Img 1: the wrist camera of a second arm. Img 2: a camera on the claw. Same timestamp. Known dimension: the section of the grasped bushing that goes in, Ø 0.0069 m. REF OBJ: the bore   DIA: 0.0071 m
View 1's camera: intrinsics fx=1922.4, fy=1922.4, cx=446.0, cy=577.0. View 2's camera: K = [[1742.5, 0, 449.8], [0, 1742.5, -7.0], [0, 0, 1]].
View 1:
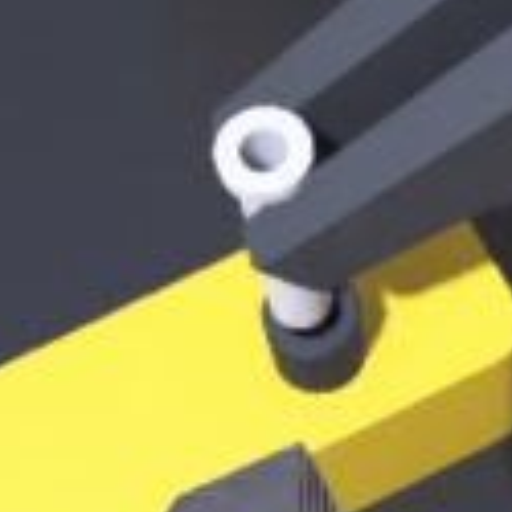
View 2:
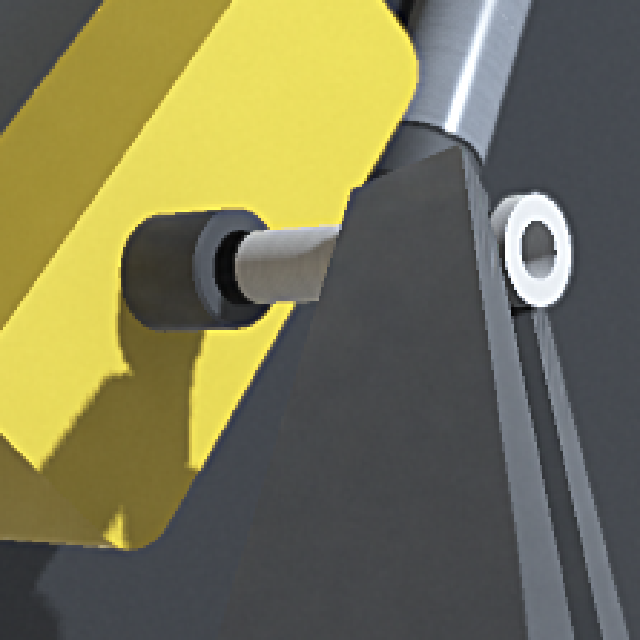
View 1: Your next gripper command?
Shift the grasped bushing 0.8 mm right and 0.6 mm to the near side. Then guide it straight in.
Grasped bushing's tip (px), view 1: (300, 299)
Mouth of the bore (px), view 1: (310, 309)
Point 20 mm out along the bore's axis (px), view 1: (289, 224)
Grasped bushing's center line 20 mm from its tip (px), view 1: (279, 213)
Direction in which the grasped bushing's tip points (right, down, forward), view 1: [0.04, 0.30, 0.95]
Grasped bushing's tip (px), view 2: (261, 267)
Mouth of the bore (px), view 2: (240, 267)
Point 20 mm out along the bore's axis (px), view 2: (401, 258)
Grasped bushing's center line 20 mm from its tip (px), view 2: (424, 257)
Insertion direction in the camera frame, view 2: [-0.78, 0.14, 0.62]
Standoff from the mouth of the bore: 1.8 mm
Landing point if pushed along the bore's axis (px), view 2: (248, 267)
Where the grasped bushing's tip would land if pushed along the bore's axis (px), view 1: (302, 306)
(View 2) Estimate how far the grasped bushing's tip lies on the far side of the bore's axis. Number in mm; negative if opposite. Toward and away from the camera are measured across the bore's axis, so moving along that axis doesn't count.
1.0
